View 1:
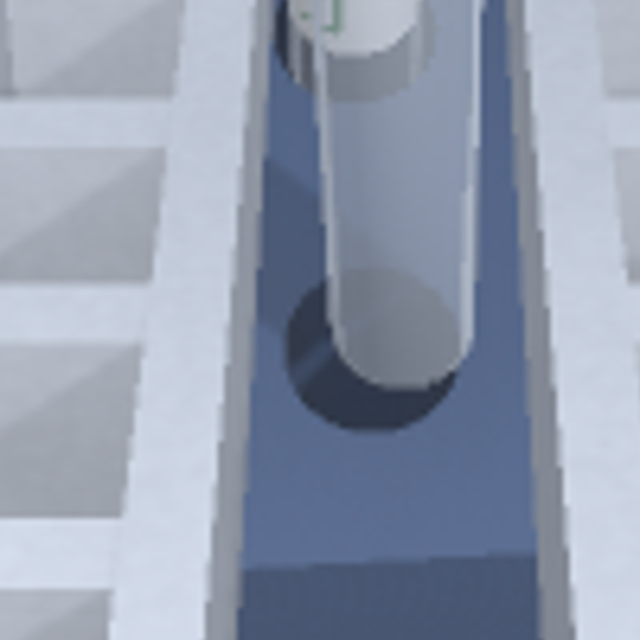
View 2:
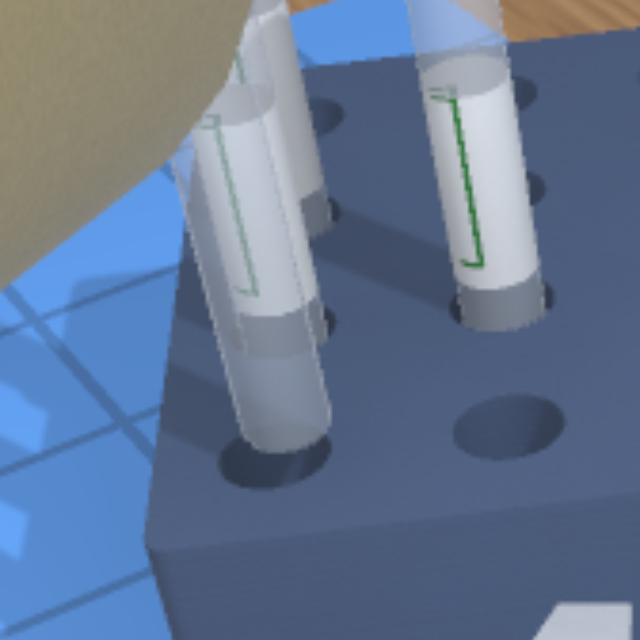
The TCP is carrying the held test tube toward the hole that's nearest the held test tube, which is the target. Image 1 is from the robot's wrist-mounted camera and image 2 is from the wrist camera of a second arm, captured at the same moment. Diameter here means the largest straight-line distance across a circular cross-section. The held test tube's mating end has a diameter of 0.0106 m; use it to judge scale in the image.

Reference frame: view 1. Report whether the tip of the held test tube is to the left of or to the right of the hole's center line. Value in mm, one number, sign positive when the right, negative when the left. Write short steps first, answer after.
Tip at (402, 328), hole at (372, 348)
Gap along the axis ≈ 3.3 mm
Pushed straight in, it lands at (402, 348)
Its miss has a component of 30.3 px to the right
Scale that way ≈ 13.31 px/mm
Offset = 30.3 / 13.31 = 2.3 mm
=> 2.3
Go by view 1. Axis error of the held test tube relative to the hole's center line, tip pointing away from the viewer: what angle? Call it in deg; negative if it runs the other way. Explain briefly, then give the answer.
If it were straight, the held test tube would be seen about 25° from end-on
It's seen about 27° from end-on
Its back end leans 27 - 25 = 2° away from the viewer, so its tip points toward the viewer
=> -2
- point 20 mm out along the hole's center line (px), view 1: (371, 222)
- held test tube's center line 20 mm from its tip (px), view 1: (400, 190)
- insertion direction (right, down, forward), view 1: [0.00, 0.63, 0.77]
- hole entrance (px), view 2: (274, 455)
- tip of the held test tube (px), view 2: (288, 430)
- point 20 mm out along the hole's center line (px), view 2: (239, 310)
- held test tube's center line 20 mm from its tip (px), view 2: (251, 279)
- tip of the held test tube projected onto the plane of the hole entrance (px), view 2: (293, 453)
